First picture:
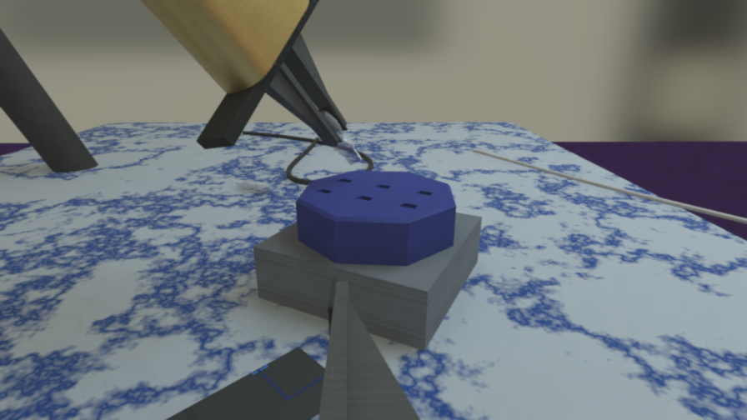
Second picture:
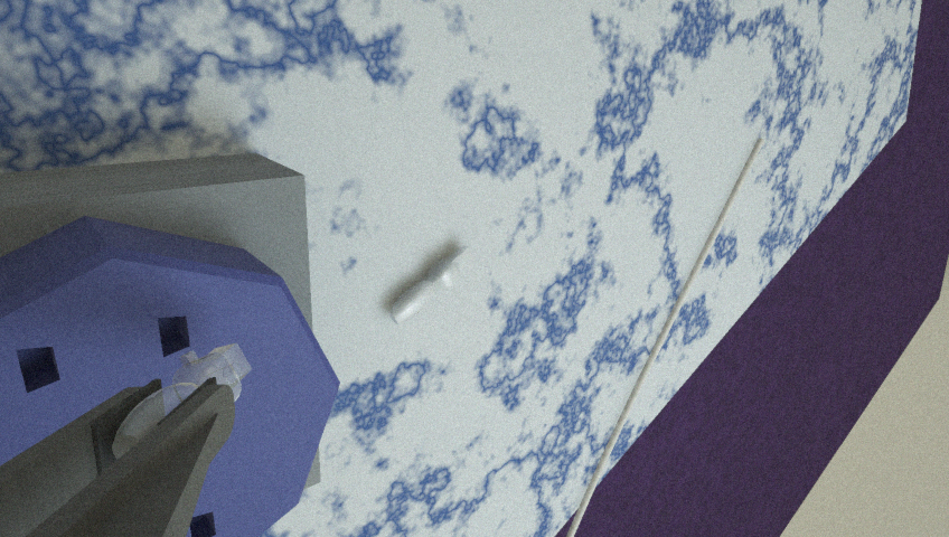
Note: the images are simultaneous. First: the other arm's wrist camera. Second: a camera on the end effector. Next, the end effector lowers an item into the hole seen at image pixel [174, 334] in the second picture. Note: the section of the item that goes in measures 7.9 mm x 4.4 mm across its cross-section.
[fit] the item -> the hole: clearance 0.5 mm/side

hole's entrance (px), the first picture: x=345, y=180
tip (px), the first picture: x=356, y=160
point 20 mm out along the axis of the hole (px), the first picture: x=344, y=148
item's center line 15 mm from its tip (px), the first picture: x=344, y=144
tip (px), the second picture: x=235, y=359
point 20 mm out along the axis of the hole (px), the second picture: x=207, y=375
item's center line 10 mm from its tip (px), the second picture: x=216, y=376
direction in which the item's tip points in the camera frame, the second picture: [-0.04, -0.19, 0.98]
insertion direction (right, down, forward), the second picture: [-0.65, -0.32, 0.69]
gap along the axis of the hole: 11.0 mm
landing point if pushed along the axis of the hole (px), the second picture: x=216, y=338
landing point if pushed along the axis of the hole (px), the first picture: x=356, y=177
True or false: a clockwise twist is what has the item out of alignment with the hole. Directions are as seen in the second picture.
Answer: False
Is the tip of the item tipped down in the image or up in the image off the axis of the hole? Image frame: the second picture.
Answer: down
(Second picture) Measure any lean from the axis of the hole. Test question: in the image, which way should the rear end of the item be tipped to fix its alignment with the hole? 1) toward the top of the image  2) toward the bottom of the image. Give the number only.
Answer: 2
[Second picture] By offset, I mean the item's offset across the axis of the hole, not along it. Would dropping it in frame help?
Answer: No
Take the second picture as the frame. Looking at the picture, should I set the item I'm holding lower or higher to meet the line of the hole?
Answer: higher
